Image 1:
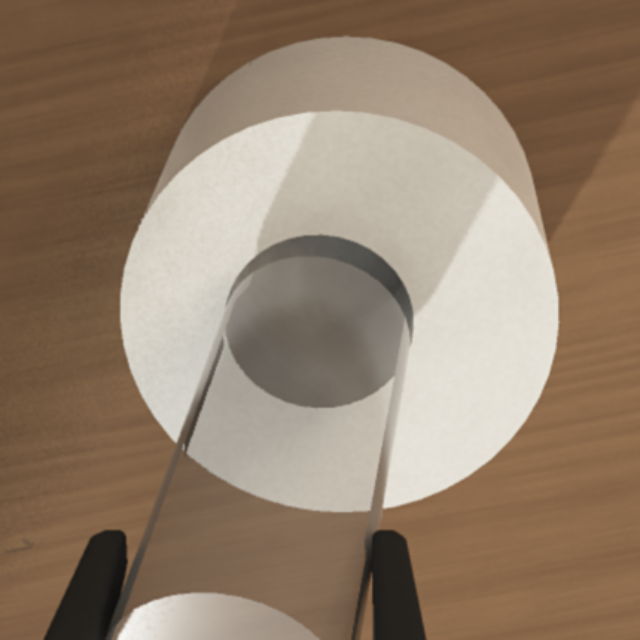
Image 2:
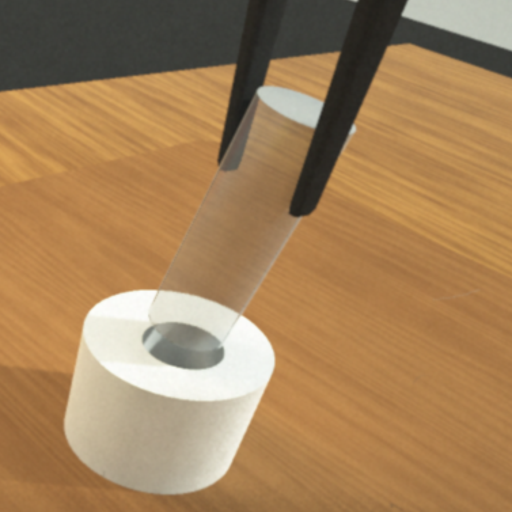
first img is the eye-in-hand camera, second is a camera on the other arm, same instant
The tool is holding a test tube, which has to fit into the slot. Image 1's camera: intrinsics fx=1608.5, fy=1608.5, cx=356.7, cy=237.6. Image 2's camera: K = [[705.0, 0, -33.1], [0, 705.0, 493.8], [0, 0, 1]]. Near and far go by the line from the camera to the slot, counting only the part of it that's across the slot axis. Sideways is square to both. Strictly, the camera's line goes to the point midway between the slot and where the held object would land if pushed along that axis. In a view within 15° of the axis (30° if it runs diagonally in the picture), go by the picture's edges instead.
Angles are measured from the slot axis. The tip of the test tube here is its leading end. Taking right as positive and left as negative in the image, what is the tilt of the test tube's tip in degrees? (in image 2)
-10°

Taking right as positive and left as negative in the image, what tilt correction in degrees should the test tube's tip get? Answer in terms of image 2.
10°

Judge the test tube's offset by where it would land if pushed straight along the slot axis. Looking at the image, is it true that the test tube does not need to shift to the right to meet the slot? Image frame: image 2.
No

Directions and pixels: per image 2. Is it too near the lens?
Yes

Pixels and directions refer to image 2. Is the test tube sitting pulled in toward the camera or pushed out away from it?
Pulled in toward the camera, 0.8 mm.

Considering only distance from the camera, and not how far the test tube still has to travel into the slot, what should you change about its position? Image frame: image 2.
Move it farther from the camera
